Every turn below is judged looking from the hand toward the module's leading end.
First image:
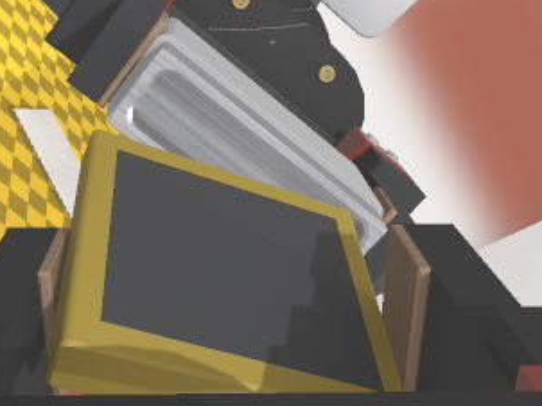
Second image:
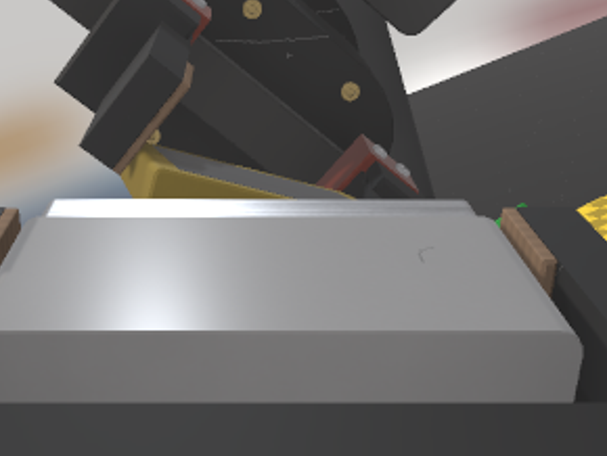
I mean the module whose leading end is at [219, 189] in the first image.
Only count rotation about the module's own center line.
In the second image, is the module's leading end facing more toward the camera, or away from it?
toward

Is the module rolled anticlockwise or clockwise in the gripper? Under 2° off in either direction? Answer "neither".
clockwise

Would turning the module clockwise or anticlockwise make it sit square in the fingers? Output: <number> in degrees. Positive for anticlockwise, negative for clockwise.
23
